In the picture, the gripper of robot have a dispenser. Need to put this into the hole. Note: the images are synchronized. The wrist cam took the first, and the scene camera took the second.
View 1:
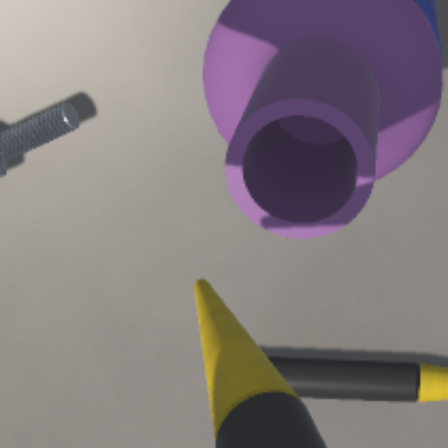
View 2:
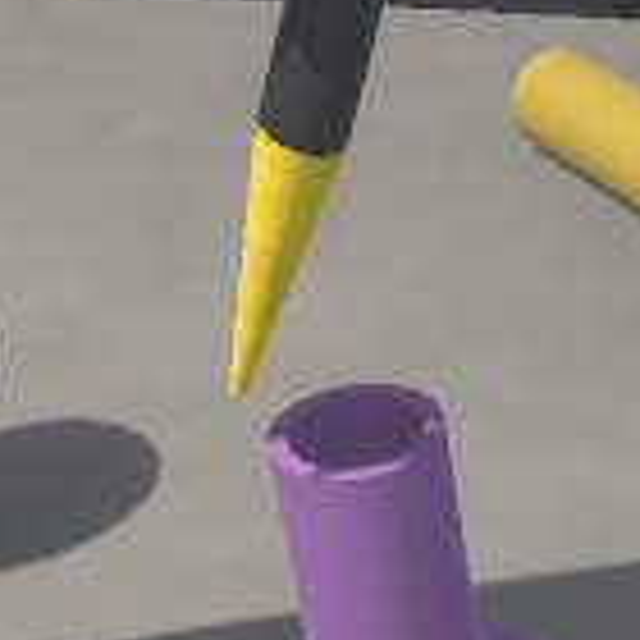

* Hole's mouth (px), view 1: (300, 170)
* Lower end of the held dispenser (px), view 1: (201, 285)
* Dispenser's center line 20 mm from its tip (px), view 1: (232, 359)
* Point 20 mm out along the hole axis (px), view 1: (285, 226)
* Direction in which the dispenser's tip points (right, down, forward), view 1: [-0.37, -0.26, 0.89]
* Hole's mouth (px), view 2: (355, 430)
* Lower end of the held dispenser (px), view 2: (237, 391)
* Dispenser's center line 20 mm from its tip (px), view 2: (273, 248)
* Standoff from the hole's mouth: 15 mm
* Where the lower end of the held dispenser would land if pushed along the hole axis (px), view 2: (259, 494)
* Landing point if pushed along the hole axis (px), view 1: (219, 238)

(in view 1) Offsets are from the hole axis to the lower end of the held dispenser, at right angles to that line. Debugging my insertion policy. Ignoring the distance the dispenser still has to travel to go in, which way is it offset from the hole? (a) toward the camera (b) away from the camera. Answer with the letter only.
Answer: b

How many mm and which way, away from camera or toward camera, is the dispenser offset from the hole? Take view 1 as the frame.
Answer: 15 mm away from the camera.

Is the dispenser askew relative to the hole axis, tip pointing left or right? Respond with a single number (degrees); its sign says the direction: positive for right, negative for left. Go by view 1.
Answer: -21

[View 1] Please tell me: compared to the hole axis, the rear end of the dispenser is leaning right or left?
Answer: Right

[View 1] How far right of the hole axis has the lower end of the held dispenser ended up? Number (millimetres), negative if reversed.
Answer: -9

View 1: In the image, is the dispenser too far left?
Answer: Yes

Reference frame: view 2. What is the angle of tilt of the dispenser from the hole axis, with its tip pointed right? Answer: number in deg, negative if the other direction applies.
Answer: -22

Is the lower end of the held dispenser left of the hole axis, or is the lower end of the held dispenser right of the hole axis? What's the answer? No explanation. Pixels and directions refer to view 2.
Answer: Left

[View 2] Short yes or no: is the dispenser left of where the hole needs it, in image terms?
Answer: Yes
